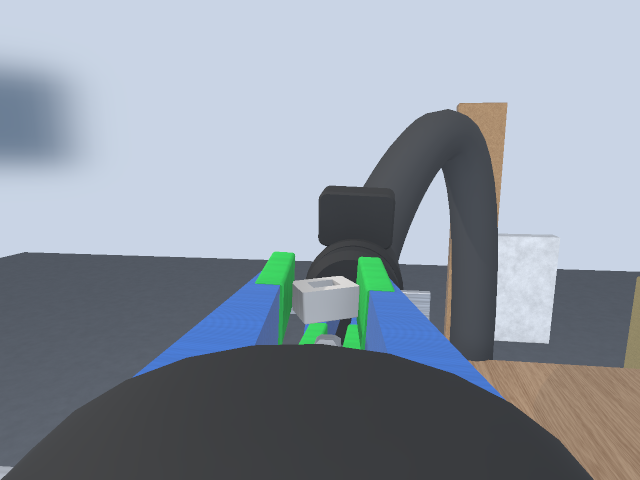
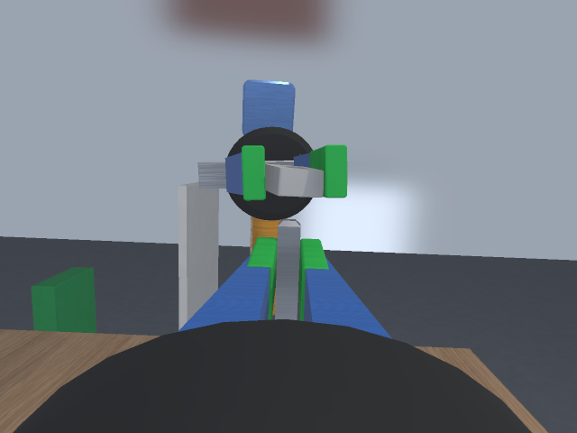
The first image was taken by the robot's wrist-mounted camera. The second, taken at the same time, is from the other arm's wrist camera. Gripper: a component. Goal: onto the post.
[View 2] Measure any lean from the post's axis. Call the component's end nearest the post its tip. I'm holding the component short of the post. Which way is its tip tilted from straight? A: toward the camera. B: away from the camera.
B
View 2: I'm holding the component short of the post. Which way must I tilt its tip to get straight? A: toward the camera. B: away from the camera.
A
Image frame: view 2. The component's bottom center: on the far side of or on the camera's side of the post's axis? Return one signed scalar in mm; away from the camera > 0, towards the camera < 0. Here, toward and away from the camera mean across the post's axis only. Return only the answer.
+4
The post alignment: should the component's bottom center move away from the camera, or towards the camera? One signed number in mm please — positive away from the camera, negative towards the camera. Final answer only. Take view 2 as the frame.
-4
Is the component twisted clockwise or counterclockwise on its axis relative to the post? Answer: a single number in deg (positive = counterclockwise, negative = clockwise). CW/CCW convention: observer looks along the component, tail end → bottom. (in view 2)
+24
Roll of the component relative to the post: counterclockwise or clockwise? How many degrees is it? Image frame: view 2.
24° counterclockwise
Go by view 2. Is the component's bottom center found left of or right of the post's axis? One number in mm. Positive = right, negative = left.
0
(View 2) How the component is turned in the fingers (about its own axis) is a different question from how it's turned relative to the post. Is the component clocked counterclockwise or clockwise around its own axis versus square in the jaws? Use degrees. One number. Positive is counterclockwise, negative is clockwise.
+17
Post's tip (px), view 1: [327, 337]
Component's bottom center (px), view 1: [325, 313]
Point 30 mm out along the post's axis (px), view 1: [327, 253]
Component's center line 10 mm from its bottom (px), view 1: [323, 284]
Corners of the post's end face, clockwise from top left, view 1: [321, 334], [334, 334], [333, 340], [319, 339]
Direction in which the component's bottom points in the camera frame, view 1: [0.05, 0.99, 0.14]
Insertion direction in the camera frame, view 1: [0.00, 0.98, 0.20]
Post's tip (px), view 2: [289, 219]
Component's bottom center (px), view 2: [291, 193]
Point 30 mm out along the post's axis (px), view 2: [292, 141]
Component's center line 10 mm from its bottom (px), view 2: [293, 167]
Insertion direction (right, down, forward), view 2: [-0.04, 0.99, 0.16]
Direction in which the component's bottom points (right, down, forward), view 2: [-0.10, 0.97, 0.20]
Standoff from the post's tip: 10 mm
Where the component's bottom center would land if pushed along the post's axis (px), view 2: [290, 218]
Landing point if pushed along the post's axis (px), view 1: [325, 341]
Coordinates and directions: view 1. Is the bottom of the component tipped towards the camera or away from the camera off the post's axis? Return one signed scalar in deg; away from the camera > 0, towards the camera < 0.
-3
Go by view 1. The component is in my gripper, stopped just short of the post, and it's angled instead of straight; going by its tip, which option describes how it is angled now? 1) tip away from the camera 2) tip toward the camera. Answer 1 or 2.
2
